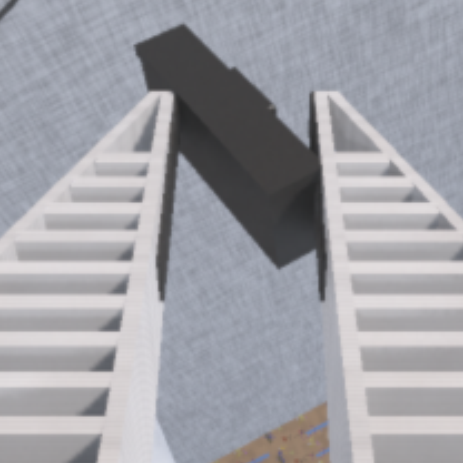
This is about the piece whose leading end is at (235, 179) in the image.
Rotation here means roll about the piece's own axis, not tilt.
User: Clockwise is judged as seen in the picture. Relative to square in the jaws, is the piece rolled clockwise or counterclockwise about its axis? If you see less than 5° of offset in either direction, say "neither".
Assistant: Counterclockwise
